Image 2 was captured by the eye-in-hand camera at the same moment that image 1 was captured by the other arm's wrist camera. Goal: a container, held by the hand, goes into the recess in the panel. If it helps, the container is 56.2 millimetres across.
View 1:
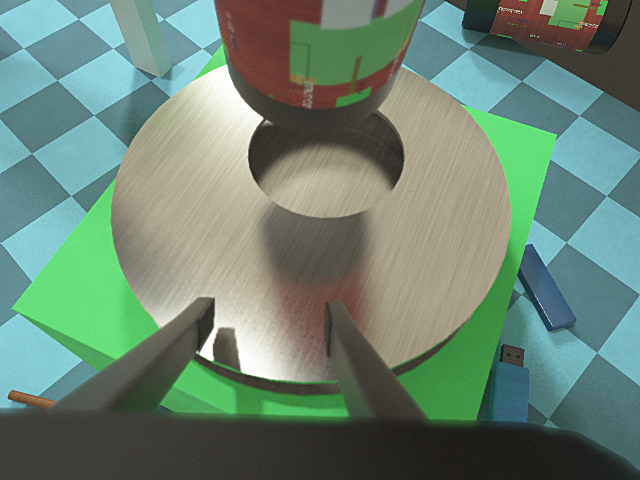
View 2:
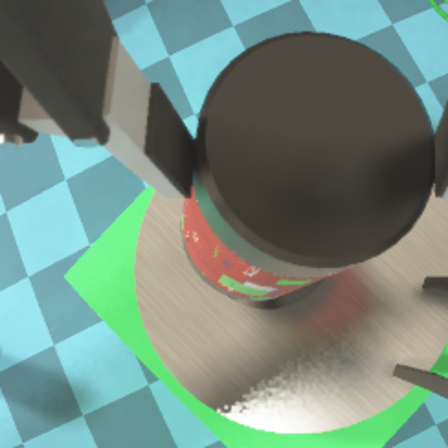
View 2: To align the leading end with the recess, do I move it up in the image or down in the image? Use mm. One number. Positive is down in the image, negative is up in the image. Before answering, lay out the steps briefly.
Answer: Leading end at (252, 229), recess at (267, 239)
Gap along the axis ≈ 49.7 mm
Pushed straight in, it lands at (267, 251)
Its miss has a component of 11.6 px down in the image
Scale that way ≈ 2.12 px/mm
Offset = 11.6 / 2.12 = 5.5 mm
Answer: -5.5
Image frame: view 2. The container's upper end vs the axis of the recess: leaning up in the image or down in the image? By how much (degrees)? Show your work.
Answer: Leading end at (252, 229)
50 mm back along its center line: (273, 203)
If it were straight, that would be at (231, 197)
The difference has a component of 4.6 px down in the image
At about 3.06 px/mm, that's 4.6 / 3.06 = 1.5 mm
Its upper end leans asin(1.5 / 50) = 2° that way, so its leading end points up in the image
Answer: down, 2 degrees
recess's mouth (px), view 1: (326, 151)
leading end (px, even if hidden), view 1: (312, 57)
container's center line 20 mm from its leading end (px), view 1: (316, 16)
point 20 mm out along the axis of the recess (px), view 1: (327, 117)
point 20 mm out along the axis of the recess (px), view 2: (262, 231)
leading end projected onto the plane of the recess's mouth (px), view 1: (313, 154)
